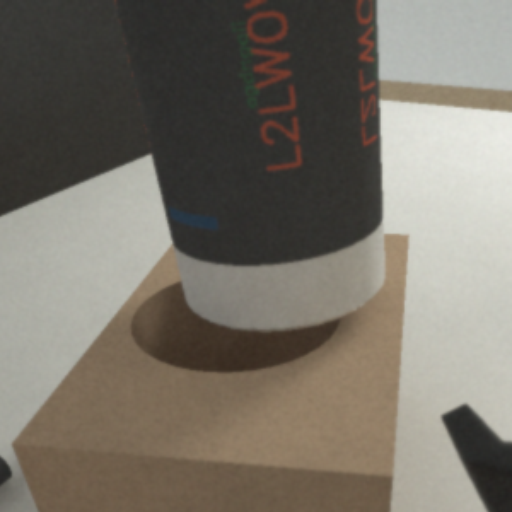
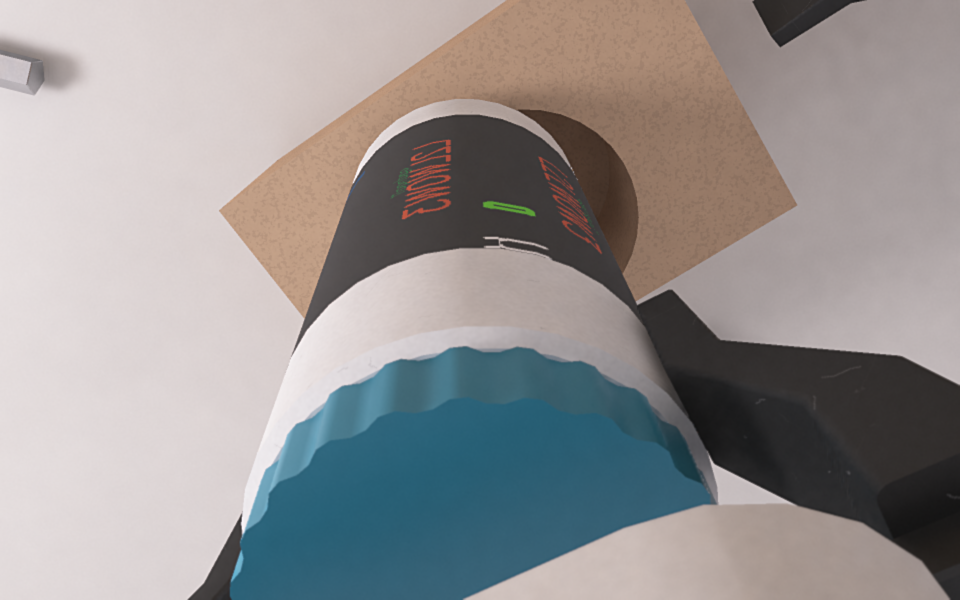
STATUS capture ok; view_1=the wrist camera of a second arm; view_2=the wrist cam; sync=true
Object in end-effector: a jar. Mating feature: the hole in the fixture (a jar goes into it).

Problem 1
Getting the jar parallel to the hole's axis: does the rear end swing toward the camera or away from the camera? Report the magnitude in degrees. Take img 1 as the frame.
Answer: 1.3° toward
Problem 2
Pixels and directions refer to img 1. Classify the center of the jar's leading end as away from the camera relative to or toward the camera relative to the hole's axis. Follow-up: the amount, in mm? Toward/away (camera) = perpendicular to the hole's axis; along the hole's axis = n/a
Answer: 8.1 mm away
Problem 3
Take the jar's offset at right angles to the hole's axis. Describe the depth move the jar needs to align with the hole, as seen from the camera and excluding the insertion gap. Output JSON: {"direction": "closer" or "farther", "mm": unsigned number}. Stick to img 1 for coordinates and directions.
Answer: {"direction": "closer", "mm": 8.1}
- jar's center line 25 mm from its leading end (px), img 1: (275, 210)
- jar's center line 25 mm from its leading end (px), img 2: (466, 242)
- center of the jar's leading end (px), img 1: (285, 284)
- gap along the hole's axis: 5.6 mm
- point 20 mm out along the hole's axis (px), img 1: (231, 256)
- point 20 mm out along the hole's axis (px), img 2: (528, 243)
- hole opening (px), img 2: (525, 224)
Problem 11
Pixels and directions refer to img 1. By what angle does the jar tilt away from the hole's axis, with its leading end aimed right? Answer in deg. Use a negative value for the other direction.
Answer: 4.4
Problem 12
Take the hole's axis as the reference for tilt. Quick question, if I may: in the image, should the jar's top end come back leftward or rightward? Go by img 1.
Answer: It should come back 4.4° rightward.
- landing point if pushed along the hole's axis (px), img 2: (465, 207)
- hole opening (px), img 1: (237, 314)
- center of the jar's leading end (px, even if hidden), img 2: (465, 211)
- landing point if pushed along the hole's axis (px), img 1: (286, 299)
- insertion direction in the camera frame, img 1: [0.01, 0.80, 0.61]
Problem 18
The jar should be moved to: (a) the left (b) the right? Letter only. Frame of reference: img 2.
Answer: b
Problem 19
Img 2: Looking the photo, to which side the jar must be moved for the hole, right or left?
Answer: Right
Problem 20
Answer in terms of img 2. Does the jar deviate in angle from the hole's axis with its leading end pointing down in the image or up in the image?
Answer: up
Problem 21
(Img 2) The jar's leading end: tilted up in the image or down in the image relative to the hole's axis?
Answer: up
